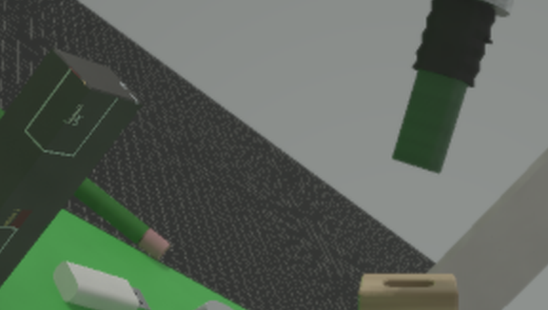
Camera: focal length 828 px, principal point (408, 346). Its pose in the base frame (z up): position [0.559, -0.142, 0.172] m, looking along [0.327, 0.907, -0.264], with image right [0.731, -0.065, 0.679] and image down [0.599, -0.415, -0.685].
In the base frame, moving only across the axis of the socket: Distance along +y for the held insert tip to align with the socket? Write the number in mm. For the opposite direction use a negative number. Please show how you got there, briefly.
Move right ≈ -1.2 mm, along [0.73, -0.07, 0.68]
Move farther from the camera ≈ -1.0 mm, along [0.11, 0.99, -0.02]
y: -1.2 × -0.07 + -1.0 × 0.99 = -0.9 mm
=> -0.9
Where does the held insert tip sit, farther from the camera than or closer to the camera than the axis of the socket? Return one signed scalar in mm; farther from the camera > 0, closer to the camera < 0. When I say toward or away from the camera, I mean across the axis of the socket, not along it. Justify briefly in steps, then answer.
Tip at (415, 166), socket at (408, 282)
Gap along the axis ≈ 18.9 mm
Pushed straight in, it lands at (415, 280)
Its miss has a component of 1.6 px farther from the camera
Scale that way ≈ 1.55 px/mm
Offset = 1.6 / 1.55 = 1.0 mm
=> 1.0
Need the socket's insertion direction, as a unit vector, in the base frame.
[0.67, -0.09, -0.73]
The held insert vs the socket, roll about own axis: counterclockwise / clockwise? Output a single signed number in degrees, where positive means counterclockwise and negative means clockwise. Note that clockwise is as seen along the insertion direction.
-22
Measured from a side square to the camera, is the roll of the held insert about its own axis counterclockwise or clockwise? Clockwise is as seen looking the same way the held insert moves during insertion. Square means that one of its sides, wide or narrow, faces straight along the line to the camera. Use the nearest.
clockwise
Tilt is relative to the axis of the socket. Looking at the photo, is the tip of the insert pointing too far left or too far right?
It's pointing too far left.
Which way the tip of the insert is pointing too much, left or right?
It points too much to the left.
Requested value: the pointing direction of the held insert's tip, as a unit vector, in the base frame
[0.41, -0.18, -0.89]
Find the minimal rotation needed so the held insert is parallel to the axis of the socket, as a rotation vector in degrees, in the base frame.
[3, -18, 5]
